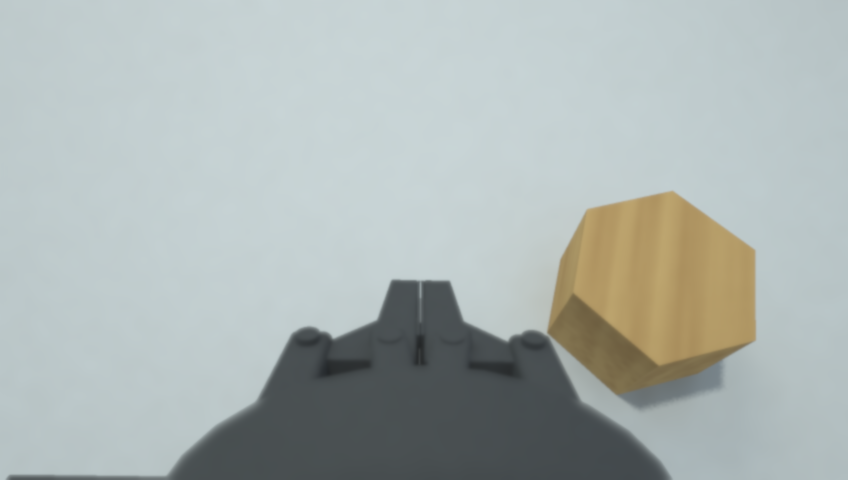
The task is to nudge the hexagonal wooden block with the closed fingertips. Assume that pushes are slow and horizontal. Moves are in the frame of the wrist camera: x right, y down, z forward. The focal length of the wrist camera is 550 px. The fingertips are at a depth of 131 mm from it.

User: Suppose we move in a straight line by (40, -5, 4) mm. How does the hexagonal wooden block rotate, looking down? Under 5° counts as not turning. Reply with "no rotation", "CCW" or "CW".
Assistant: no rotation

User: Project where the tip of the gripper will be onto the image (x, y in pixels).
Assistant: (584, 281)
